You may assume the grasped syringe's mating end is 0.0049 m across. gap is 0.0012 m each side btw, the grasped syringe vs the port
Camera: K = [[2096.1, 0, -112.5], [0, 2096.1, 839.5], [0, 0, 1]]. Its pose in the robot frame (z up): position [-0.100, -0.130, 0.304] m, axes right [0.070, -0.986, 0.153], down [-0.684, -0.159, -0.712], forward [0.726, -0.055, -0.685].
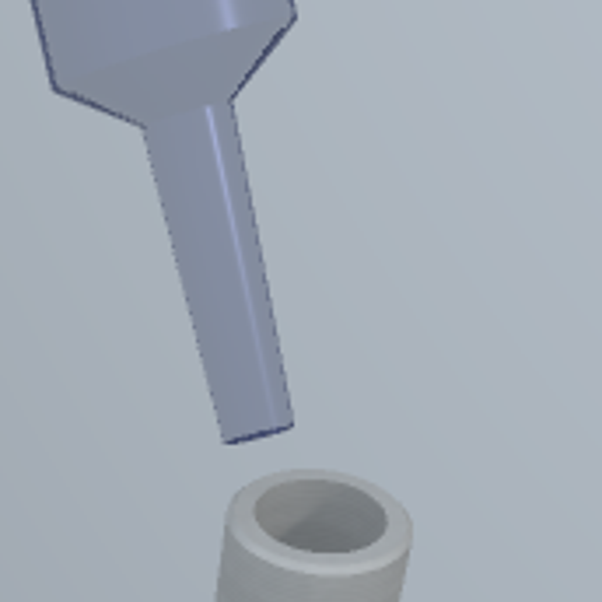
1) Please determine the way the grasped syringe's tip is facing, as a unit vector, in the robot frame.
[-0.45, -0.42, -0.79]
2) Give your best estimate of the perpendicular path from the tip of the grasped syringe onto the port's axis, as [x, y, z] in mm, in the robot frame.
[-1.5, -3.7, 0.6]
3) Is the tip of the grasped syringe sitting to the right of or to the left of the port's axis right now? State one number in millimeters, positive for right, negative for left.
-4
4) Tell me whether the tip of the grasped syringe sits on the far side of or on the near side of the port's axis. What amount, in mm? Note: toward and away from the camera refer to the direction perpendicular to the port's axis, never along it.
1 mm to the far side
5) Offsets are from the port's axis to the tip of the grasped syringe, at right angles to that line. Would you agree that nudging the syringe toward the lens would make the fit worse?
No
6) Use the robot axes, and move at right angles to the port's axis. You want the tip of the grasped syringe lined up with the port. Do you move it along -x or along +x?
-x
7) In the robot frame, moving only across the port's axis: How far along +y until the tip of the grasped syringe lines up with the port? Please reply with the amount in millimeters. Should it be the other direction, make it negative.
-4
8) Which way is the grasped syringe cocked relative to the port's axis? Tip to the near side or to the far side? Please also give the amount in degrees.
25.1° to the near side
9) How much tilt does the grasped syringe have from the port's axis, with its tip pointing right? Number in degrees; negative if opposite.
+20.9
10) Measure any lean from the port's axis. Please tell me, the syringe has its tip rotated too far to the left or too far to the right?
Too far to the right.
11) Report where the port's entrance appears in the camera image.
(320, 515)
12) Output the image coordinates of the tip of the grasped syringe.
(258, 435)
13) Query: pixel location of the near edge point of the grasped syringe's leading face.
(251, 440)
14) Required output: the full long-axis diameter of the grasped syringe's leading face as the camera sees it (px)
73
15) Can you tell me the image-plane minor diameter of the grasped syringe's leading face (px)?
7
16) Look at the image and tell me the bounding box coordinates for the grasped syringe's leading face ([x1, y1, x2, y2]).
[223, 425, 294, 445]
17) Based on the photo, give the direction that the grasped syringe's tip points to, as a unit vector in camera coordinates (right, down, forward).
[0.26, 0.94, 0.23]
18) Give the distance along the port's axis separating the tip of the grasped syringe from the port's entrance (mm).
4
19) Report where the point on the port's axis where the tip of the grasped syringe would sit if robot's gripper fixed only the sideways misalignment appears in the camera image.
(330, 453)
